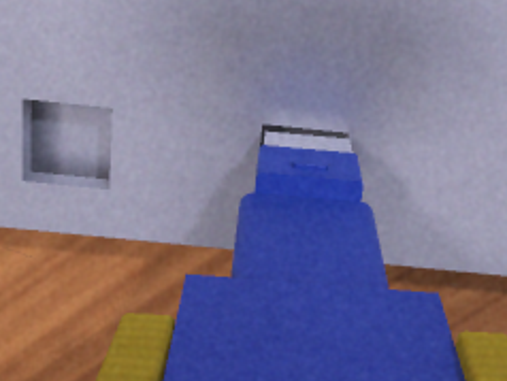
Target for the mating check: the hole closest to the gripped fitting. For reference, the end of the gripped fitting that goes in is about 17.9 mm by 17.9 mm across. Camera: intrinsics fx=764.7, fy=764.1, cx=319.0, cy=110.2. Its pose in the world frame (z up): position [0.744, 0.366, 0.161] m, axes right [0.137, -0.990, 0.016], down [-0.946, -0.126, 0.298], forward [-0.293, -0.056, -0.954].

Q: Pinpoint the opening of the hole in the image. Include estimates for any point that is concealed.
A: (301, 169)
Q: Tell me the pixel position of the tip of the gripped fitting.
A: (302, 171)
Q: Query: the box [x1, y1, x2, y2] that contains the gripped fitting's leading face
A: [260, 131, 347, 209]
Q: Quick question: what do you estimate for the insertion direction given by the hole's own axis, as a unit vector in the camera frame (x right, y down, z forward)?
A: [-0.02, -0.30, 0.95]
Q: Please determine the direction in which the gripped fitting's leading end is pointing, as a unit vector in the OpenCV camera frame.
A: [-0.04, -0.38, 0.93]
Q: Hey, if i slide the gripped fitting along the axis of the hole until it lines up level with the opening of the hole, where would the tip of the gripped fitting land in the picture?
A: (302, 169)
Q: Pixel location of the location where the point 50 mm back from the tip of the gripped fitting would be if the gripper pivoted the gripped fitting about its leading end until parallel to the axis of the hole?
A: (301, 293)
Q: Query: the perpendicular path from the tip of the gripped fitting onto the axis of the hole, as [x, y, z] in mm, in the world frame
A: [0.0, 0.4, 0.0]
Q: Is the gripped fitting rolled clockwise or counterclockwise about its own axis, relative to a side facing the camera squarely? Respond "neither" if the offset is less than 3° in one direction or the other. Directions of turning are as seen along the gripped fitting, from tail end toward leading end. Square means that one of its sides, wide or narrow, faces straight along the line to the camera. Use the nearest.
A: clockwise
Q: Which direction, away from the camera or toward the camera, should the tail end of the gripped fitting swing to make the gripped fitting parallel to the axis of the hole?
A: toward
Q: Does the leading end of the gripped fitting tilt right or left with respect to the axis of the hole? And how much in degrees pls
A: left, 1°
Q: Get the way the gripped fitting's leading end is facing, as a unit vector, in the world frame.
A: [0.08, 0.03, -1.00]
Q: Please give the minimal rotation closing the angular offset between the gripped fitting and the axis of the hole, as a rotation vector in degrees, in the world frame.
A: [-2, 5, 0]
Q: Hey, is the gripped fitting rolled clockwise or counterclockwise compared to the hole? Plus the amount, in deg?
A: 0°
